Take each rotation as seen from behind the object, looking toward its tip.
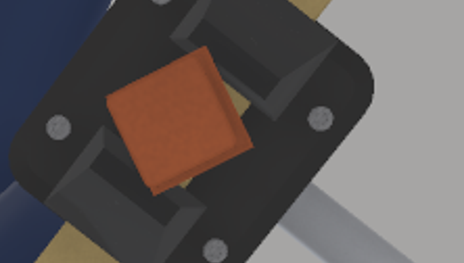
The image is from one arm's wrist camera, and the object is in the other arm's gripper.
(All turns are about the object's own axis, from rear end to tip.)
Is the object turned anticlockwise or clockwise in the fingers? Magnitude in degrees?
26° anticlockwise

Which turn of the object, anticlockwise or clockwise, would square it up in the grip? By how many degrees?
26° clockwise
